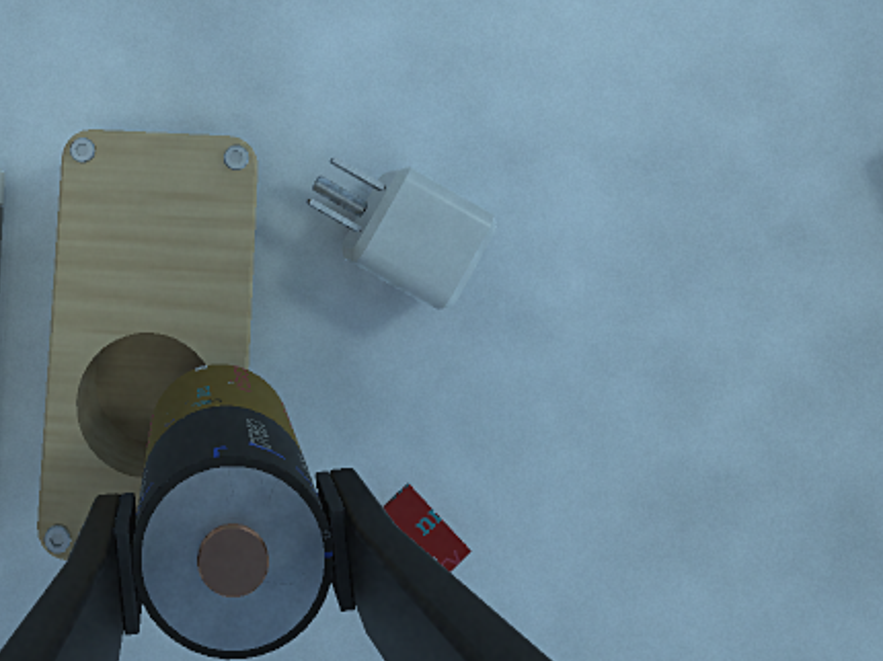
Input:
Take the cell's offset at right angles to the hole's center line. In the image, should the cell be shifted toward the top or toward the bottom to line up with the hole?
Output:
Toward the top
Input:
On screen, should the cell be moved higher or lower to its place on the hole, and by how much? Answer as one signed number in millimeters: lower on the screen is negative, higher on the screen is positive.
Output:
+5.5 mm
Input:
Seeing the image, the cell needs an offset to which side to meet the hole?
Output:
The left
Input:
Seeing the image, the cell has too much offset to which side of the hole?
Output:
The right
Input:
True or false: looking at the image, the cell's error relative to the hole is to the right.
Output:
True
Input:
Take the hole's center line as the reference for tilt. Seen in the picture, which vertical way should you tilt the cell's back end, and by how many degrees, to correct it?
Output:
Up, 5°
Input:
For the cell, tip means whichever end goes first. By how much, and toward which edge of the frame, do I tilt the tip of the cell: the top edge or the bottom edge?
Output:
5° toward the bottom edge
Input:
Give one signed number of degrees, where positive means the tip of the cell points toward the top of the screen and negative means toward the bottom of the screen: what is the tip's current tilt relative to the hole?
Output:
5
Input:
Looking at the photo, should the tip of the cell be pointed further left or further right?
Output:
It should be pointed further right.
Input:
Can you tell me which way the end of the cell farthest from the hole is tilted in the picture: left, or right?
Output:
Right
